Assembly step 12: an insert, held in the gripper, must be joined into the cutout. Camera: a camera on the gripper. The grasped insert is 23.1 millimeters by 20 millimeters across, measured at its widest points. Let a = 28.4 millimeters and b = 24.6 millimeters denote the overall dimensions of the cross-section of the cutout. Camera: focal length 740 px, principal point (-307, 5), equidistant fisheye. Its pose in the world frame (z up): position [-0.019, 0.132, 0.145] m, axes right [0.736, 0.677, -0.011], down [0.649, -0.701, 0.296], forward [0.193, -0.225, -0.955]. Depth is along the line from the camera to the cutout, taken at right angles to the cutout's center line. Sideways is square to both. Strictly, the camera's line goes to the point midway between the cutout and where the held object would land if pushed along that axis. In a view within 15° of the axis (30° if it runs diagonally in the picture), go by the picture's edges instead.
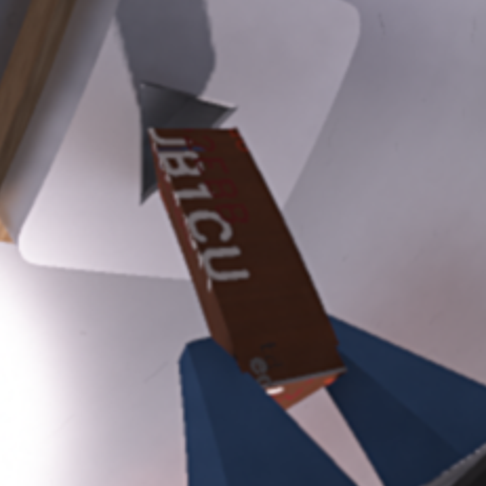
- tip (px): (182, 151)
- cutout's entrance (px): (175, 132)
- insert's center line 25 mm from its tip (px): (223, 244)
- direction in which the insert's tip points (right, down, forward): [0.13, -0.56, 0.82]
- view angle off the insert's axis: 53°
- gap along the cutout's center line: 4.9 mm
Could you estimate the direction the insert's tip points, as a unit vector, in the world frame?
[-0.12, 0.30, -0.95]
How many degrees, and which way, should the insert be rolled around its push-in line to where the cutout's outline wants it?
14° clockwise.
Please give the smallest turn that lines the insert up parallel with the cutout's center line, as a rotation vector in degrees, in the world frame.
[-17, -7, 0]
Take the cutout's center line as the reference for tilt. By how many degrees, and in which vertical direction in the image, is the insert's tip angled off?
18° up
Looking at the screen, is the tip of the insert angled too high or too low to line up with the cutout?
Too high
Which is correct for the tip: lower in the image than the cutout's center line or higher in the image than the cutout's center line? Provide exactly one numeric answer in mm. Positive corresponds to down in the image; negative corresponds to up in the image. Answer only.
2.0
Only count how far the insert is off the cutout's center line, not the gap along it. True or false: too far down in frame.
True
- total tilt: 18°
